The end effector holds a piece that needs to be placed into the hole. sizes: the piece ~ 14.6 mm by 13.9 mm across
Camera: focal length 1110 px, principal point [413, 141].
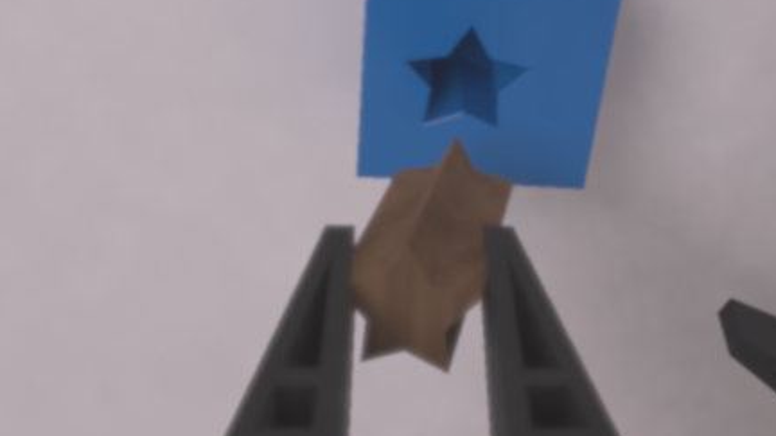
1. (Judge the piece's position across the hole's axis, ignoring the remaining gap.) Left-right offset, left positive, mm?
2 mm
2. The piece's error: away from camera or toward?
Away from the camera.
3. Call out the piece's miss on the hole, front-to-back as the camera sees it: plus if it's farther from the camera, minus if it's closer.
+8 mm
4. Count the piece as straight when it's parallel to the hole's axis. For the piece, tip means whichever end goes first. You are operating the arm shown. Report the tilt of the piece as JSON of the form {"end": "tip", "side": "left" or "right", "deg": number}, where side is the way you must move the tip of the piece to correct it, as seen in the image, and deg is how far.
{"end": "tip", "side": "left", "deg": 10.2}
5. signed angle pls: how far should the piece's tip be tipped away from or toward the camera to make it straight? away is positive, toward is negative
-14.7°
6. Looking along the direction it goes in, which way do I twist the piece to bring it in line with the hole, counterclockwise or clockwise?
Twist it 3.7° clockwise.
